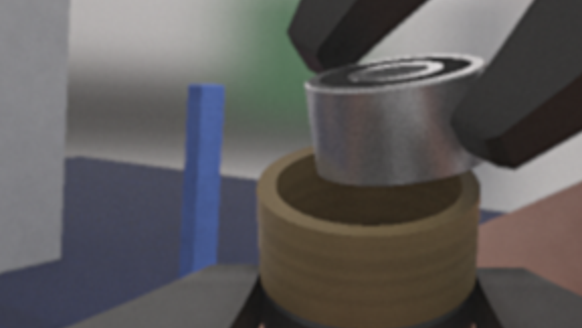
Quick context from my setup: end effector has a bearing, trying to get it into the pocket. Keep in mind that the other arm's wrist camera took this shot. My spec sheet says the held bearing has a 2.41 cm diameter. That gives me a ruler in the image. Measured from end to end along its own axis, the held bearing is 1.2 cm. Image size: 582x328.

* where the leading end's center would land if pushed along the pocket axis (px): (404, 175)
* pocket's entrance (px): (369, 182)
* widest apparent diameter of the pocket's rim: 188 px
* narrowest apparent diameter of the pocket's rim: 80 px
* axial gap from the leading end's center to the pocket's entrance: 2.5 mm
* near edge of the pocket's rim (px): (366, 226)
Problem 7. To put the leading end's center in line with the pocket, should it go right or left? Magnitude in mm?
left, 4.8 mm
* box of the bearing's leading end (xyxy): [317, 134, 494, 185]
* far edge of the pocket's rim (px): (371, 146)
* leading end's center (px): (405, 157)
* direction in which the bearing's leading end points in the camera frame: [0.12, 0.97, 0.20]
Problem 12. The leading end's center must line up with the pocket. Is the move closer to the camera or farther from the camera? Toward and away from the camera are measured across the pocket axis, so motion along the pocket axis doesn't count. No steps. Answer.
closer
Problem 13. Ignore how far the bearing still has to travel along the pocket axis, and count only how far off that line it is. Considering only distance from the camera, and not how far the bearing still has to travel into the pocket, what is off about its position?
It is too far from the camera
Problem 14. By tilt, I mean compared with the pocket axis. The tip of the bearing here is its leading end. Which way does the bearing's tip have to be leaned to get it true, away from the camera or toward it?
Away
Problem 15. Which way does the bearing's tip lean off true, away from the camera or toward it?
Toward
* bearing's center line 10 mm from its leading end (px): (396, 85)
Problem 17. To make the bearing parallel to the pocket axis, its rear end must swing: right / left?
right
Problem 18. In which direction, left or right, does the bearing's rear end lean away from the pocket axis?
left
